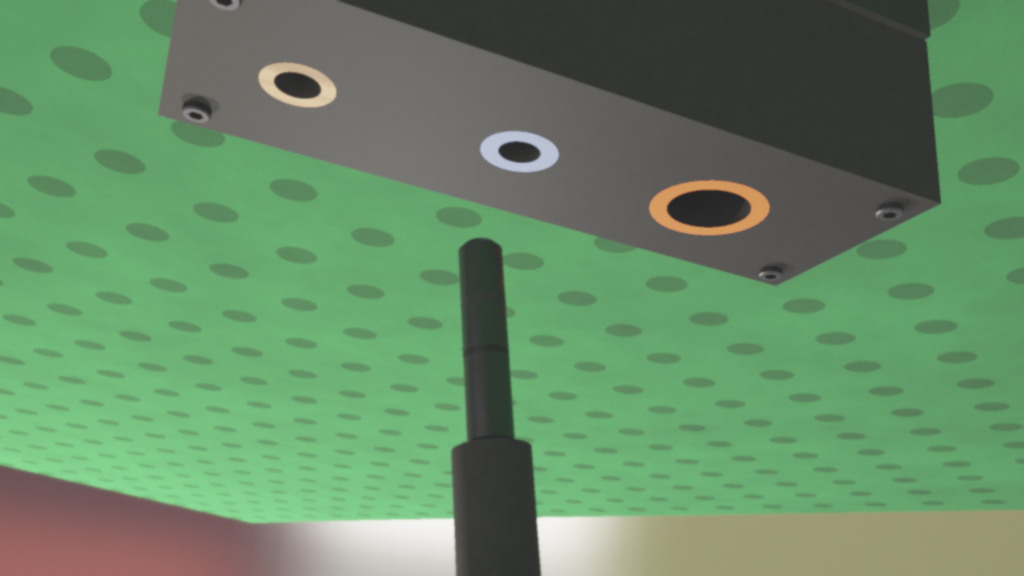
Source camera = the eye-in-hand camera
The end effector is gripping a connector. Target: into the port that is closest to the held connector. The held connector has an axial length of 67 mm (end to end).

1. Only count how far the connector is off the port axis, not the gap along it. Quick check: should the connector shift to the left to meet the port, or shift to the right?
It should shift to the right.
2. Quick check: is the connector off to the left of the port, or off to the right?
It's off to the left.
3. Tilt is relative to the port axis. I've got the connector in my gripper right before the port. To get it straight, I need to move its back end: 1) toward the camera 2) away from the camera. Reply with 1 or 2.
2
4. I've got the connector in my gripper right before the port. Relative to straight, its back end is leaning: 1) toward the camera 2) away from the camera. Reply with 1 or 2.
1
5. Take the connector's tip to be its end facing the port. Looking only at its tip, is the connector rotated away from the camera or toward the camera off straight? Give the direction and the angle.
Away from the camera, 3°
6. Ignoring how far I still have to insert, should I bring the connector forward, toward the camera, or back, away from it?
I should bring it back.
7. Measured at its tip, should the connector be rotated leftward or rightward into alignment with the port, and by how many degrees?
Rightward, 9°
